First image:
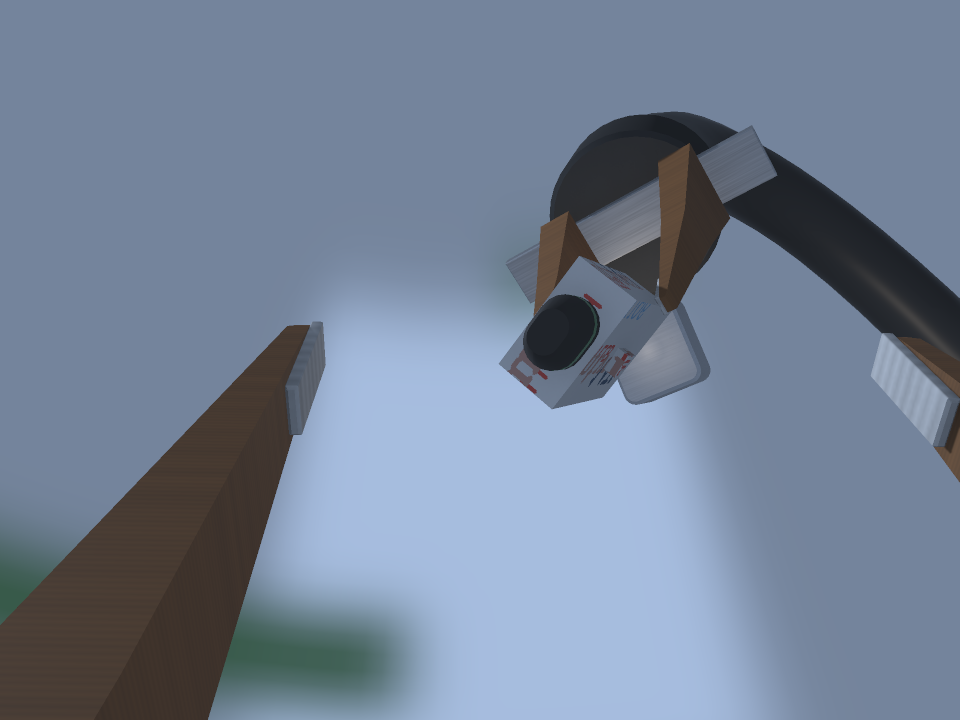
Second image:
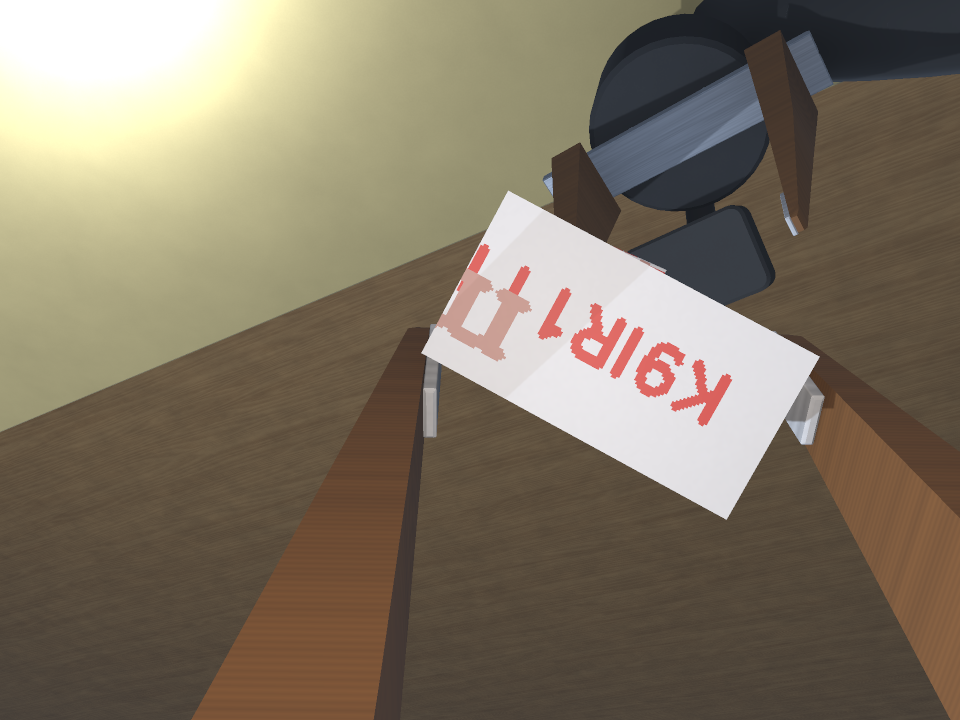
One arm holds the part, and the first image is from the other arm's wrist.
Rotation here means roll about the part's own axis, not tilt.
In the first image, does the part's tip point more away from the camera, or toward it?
toward
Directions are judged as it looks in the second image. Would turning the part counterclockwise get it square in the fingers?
yes
